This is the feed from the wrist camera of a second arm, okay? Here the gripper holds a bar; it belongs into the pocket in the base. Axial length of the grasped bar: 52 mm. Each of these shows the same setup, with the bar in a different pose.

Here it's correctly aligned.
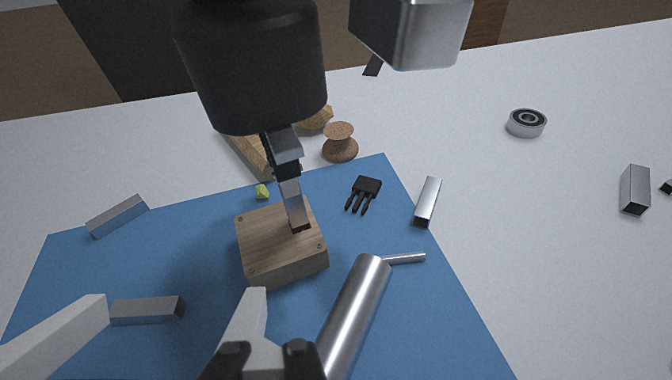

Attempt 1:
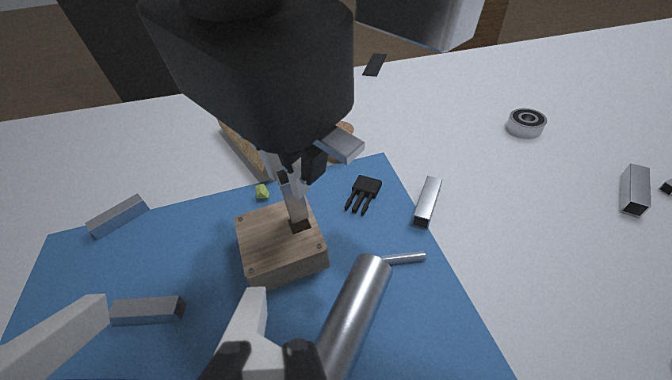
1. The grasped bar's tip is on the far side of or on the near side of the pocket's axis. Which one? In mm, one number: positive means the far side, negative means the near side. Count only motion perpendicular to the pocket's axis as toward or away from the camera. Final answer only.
4.7
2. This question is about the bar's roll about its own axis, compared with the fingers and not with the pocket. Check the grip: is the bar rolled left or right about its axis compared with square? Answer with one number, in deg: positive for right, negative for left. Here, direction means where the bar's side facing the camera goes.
-25.4

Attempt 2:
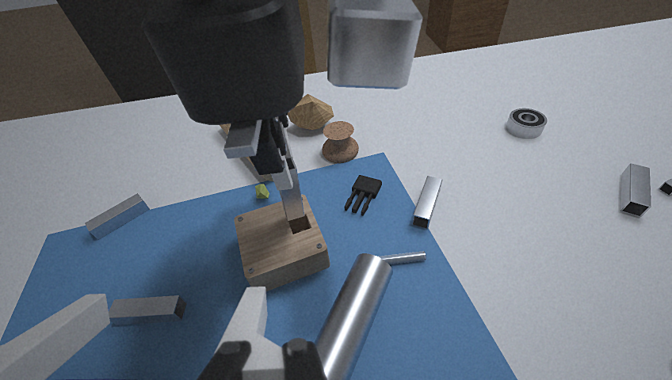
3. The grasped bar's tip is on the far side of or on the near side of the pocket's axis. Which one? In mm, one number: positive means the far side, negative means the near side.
6.2
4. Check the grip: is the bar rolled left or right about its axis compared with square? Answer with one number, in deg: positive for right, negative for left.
16.2

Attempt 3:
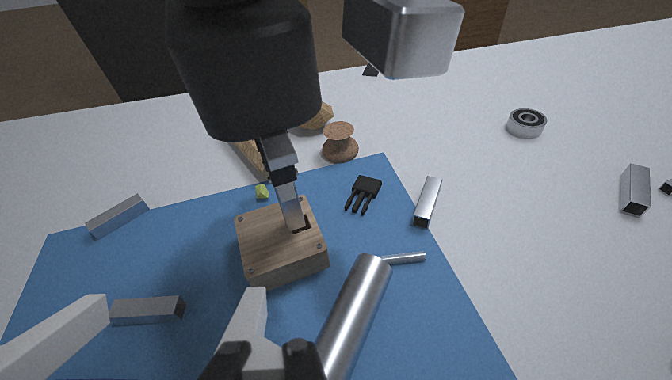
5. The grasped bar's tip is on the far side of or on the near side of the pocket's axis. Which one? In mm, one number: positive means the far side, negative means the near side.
-0.4
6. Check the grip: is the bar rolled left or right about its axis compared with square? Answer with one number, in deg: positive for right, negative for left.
0.0

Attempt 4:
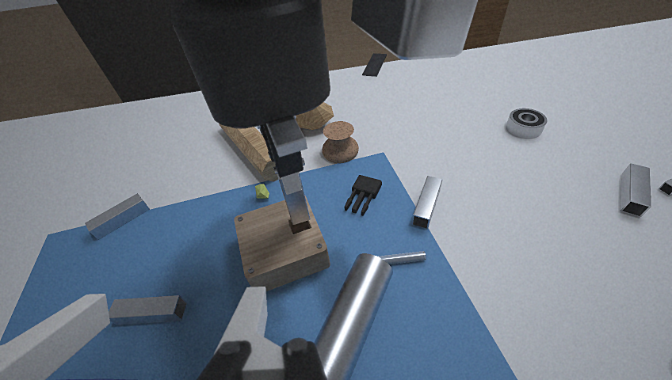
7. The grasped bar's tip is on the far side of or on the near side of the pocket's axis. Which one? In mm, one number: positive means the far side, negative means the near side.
0.2
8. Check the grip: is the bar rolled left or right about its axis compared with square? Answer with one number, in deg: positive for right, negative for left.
-2.5

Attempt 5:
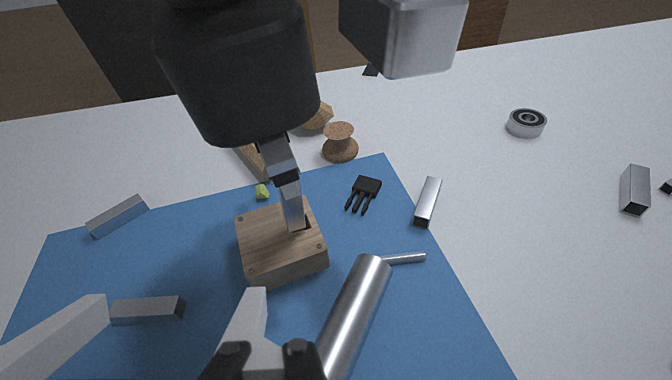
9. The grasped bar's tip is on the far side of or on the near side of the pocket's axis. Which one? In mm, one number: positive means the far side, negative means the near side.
-4.9
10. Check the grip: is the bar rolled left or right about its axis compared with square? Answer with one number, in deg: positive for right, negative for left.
-0.4

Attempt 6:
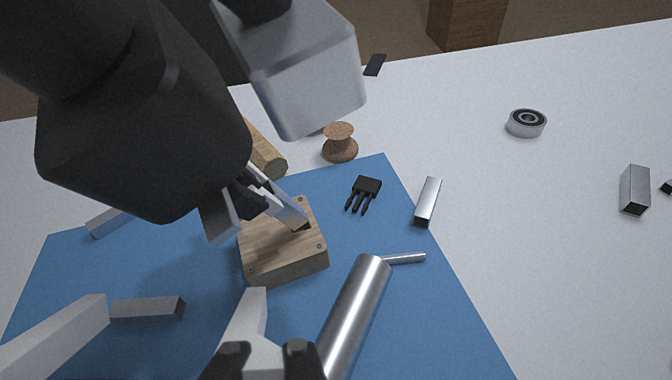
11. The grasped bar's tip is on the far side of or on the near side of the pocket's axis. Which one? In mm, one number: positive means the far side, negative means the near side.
-5.1
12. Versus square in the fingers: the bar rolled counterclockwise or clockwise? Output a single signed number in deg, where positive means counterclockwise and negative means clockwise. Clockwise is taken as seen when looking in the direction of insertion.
0.0

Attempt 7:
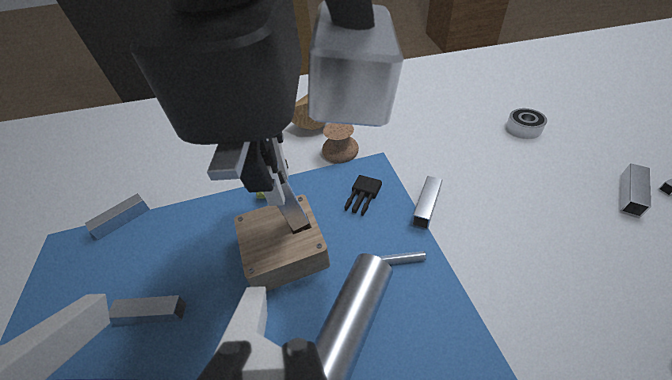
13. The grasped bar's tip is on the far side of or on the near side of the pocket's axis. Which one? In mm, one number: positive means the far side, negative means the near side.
0.4
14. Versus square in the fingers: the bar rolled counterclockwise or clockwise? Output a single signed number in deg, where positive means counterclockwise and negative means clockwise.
22.5
